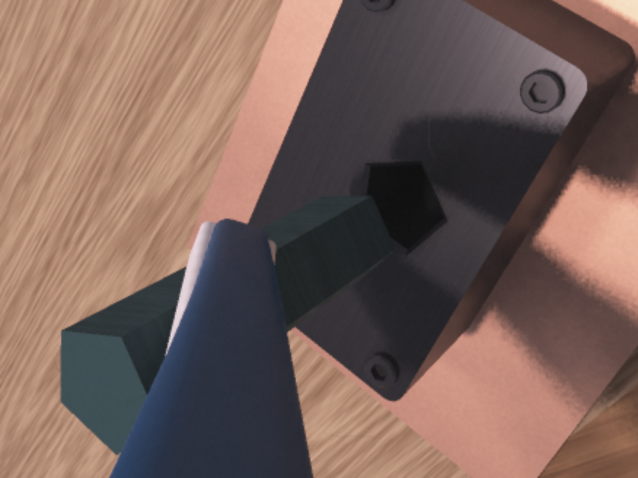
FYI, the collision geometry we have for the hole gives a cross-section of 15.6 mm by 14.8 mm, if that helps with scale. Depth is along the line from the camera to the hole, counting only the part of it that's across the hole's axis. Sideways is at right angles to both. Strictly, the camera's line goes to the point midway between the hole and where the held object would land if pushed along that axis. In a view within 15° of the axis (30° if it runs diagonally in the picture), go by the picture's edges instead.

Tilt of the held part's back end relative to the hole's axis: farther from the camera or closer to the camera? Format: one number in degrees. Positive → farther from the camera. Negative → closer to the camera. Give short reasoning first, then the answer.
Tip at x=352, y=234
50 mm back along its center line: x=137, y=367
If it were straight, that would be at x=137, y=367
The difference has a component of 0.0 px farther from the camera
At about 5.66 px/mm, that's 0.0 / 5.66 = 0.0 mm
Its back end leans asin(0.0 / 50) = 0° that way
So: 0

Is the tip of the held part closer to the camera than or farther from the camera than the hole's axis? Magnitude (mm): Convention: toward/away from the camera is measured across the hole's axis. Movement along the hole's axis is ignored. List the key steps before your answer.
Tip at x=352, y=234, hole at x=398, y=204
Gap along the axis ≈ 9.0 mm
Pushed straight in, it lands at x=378, y=218
Its miss has a component of 24.2 px farther from the camera
Scale that way ≈ 4.93 px/mm
Offset = 24.2 / 4.93 = 4.9 mm
So: 4.9 mm farther

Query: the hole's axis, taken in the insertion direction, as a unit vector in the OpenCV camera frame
[0.51, -0.23, 0.83]

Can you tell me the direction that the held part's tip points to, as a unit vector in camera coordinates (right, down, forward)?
[0.51, -0.23, 0.83]

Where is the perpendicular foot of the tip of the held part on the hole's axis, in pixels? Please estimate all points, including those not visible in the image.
x=373, y=220

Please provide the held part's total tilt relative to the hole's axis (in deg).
0

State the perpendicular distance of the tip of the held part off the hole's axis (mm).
4.9
